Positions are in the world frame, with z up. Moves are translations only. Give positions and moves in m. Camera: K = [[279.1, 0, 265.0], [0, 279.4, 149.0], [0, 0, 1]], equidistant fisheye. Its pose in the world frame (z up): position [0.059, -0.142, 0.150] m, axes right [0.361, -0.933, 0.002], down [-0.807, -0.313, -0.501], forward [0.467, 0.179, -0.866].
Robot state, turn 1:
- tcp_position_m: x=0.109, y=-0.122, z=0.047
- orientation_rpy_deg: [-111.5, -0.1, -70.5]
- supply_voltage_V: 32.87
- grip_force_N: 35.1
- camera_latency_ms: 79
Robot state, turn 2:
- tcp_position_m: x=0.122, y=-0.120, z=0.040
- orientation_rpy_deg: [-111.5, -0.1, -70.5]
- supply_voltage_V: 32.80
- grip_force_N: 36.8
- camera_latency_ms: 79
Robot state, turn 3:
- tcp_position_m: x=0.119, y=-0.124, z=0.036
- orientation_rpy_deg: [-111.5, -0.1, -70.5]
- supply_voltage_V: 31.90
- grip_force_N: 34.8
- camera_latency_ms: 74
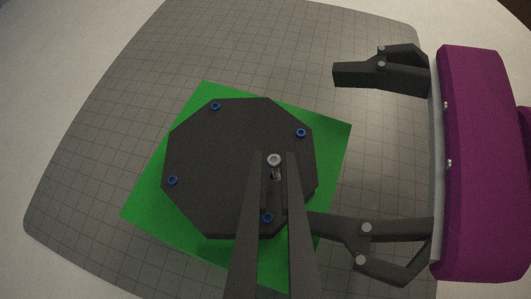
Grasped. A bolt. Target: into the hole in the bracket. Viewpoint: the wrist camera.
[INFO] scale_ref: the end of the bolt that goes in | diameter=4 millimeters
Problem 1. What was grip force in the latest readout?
34.8 N
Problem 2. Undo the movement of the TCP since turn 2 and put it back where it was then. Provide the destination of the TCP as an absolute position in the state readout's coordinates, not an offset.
x=0.122, y=-0.120, z=0.040
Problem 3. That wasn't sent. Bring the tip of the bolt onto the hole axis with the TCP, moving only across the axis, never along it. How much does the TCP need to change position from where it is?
x=0.002, y=0.002, z=0.000
